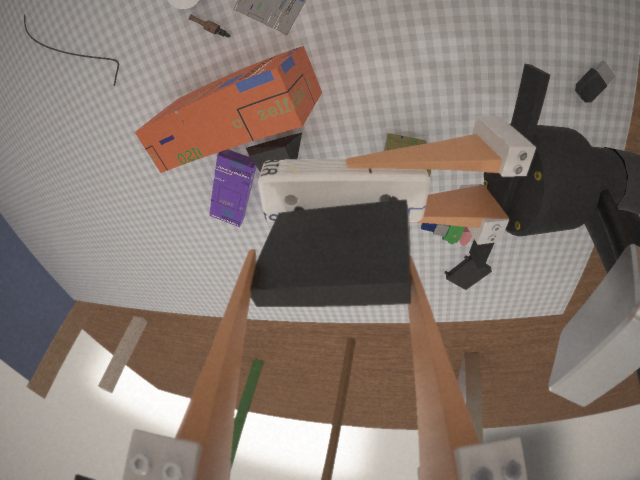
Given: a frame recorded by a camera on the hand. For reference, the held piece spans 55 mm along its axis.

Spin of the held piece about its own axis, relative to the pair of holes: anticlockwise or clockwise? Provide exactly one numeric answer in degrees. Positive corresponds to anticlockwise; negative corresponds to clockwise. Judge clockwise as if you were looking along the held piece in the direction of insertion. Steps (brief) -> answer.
Across its leading end, its midline runs from x=294, y=210 to x=398, y=199
Matched to the pair of holes, that would run from x=292, y=200 to x=398, y=210
So it's rolled about 13° anticlockwise
=> 13
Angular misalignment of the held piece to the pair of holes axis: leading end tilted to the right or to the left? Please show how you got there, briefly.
Leading end at x=344, y=205
50 mm back along its center line: x=326, y=287
If it were straight, that would be at x=348, y=292
The difference has a component of 21.4 px to the left
At about 2.83 px/mm, that's 21.4 / 2.83 = 7.6 mm
Its back end leans asin(7.6 / 50) = 9° that way, so its leading end points to the right
=> Right
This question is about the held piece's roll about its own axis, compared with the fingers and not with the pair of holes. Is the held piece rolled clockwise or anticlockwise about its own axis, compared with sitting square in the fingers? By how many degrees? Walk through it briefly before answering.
Across its leading end, its midline runs from x=294, y=210 to x=398, y=199
Square in the fingers, that would run from x=292, y=198 to x=398, y=212
So it's rolled about 16° anticlockwise
=> Anticlockwise, 16 degrees
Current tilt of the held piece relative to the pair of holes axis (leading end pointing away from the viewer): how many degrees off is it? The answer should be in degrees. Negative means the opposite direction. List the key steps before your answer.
If it were straight, the held piece would be seen about 38° from end-on
It's seen about 36° from end-on
Its back end leans 38 - 36 = 2° toward the viewer, so its leading end points away from the viewer
=> 2
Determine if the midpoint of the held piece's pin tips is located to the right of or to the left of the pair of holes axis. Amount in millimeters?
Right, 2.8 mm
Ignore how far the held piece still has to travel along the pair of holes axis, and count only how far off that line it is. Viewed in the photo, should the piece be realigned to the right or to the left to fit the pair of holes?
Left
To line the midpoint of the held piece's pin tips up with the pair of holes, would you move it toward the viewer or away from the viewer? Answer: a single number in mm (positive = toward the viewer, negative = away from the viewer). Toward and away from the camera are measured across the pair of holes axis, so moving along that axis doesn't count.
0.2
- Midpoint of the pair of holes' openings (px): x=338, y=200
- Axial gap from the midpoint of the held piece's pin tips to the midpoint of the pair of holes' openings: 3.6 mm
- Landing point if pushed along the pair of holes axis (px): x=344, y=200
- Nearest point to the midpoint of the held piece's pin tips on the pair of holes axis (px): x=338, y=205
